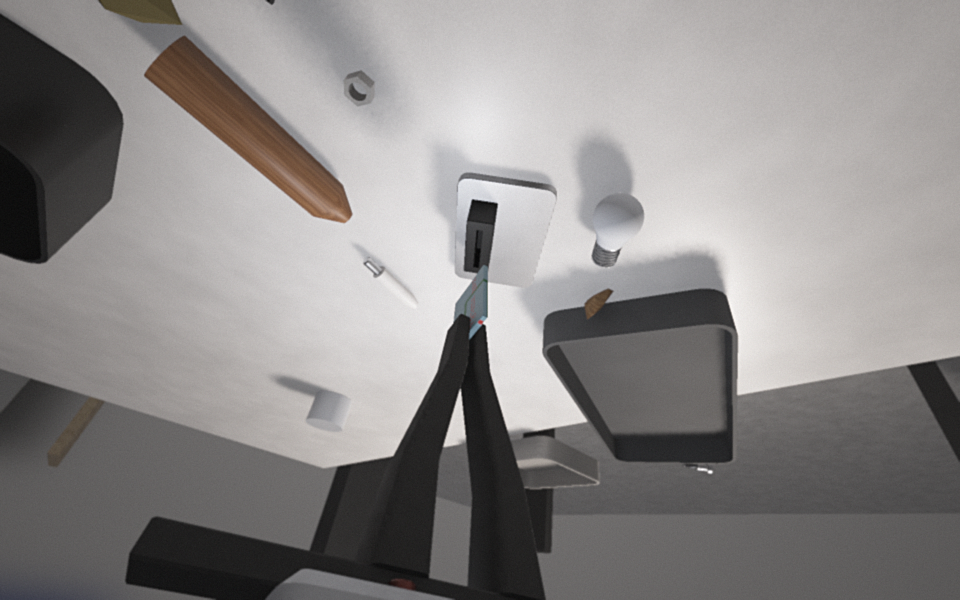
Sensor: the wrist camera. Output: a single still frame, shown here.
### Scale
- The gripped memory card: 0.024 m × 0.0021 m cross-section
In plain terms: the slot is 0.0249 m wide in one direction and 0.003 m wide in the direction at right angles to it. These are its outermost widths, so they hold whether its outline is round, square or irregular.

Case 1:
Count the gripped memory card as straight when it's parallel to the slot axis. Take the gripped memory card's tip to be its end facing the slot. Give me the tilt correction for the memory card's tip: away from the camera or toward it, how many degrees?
Toward the camera, 16°
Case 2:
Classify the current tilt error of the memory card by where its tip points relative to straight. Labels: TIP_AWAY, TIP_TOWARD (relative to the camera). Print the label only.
TIP_AWAY
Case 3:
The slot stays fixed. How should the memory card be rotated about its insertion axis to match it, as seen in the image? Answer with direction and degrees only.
counterclockwise 26 degrees
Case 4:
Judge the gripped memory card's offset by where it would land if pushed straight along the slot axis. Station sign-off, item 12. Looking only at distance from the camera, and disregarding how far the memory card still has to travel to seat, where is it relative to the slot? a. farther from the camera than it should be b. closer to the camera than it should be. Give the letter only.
a
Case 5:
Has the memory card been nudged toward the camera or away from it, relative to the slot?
Away from it
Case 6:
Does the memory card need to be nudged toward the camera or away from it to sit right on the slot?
Toward it
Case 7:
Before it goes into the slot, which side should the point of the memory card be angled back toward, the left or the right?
It should be angled back toward the right.
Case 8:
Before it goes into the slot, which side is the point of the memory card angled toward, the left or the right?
It's angled toward the left.
